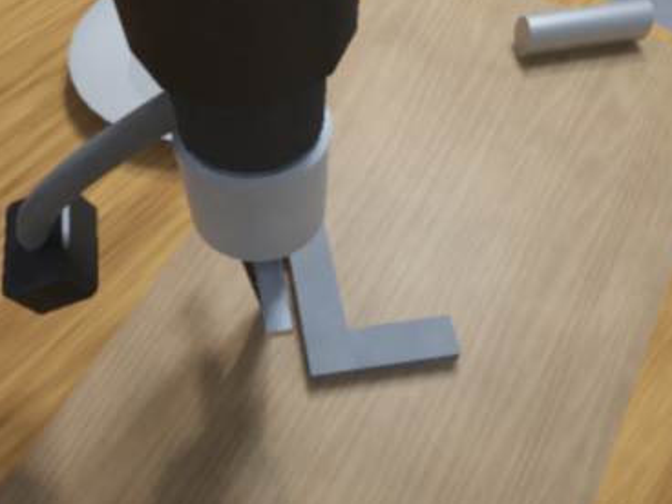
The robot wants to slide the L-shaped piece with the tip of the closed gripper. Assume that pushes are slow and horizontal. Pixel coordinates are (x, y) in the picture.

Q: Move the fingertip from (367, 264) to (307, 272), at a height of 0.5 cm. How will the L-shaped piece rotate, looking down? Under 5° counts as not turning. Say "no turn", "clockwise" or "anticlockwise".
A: anticlockwise
